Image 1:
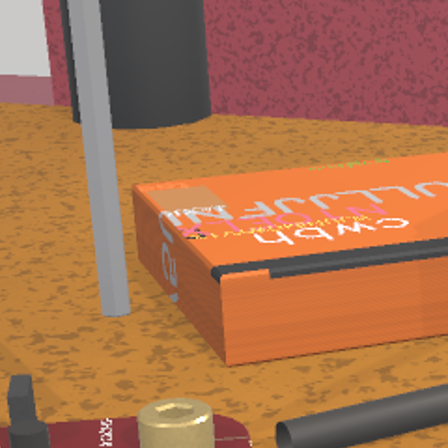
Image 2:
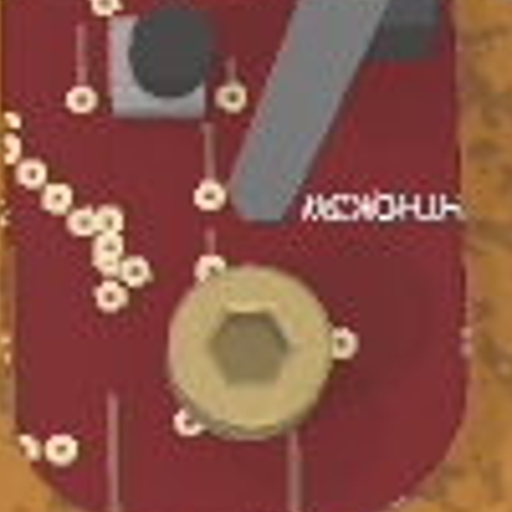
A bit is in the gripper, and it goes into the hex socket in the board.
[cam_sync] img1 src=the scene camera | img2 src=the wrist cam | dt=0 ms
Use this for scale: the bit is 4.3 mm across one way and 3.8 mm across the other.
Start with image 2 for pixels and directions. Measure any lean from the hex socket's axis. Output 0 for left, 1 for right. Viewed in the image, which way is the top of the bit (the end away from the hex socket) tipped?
1

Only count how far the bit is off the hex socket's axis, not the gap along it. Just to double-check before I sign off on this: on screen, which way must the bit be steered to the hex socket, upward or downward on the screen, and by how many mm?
Downward, 6.6 mm

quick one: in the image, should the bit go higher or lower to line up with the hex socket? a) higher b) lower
b

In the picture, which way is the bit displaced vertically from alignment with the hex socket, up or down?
Up
